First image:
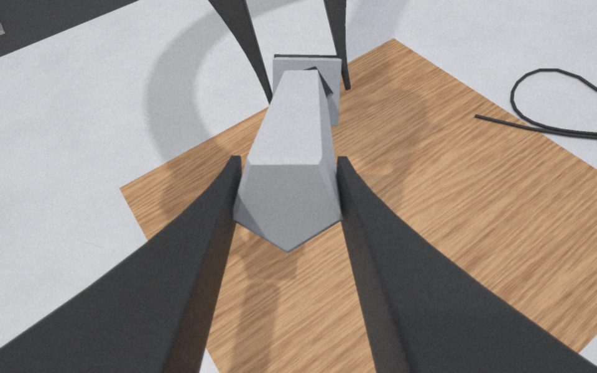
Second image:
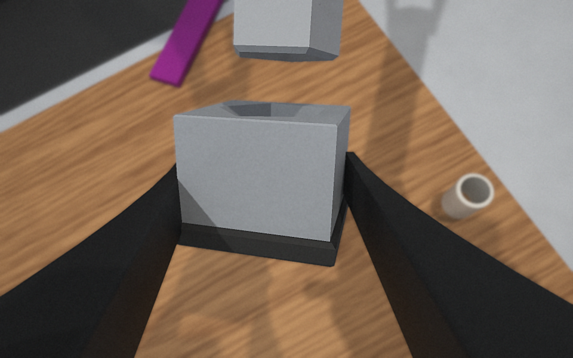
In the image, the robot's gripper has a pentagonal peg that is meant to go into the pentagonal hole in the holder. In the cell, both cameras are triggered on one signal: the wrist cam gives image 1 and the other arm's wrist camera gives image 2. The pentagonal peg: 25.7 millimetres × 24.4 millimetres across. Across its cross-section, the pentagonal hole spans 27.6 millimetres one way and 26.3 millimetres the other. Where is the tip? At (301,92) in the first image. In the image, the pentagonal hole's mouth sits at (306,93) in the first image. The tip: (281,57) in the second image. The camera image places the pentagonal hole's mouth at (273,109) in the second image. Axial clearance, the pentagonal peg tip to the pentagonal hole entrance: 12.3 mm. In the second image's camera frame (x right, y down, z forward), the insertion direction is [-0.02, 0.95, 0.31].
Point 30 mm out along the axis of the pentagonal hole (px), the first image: (305,100)
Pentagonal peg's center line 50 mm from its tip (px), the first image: (297,119)
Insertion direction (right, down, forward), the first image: [0.03, -0.35, 0.94]
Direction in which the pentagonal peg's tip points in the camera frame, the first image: [0.04, -0.43, 0.90]
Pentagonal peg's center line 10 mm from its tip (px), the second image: (284,11)
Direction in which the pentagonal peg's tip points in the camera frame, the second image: [-0.05, 0.97, 0.23]
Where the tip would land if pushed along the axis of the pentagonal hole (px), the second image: (280,111)
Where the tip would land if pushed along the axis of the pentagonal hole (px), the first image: (301,89)
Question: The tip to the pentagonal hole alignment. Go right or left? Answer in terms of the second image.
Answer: Left
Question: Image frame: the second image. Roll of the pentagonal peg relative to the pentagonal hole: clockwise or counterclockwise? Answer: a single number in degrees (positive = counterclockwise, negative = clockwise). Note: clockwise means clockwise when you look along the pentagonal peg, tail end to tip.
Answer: -16
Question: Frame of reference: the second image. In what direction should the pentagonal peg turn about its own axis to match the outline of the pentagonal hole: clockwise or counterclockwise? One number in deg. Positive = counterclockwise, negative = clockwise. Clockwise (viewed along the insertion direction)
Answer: 16
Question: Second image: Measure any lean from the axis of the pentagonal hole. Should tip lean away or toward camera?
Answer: away
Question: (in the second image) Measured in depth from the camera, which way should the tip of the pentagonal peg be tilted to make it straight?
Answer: Away from the camera
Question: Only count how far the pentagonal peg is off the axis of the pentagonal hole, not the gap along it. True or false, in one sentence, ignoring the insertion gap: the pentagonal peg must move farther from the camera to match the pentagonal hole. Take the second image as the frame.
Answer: True, it must move farther from the camera.
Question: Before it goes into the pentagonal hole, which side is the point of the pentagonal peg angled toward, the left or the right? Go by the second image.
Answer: It's angled toward the left.
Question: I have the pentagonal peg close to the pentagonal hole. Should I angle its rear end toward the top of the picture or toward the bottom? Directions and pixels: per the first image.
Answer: Top
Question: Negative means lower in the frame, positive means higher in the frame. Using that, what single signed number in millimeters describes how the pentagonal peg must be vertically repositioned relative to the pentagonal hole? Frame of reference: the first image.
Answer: -2 mm
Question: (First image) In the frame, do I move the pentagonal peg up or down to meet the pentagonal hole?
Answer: down
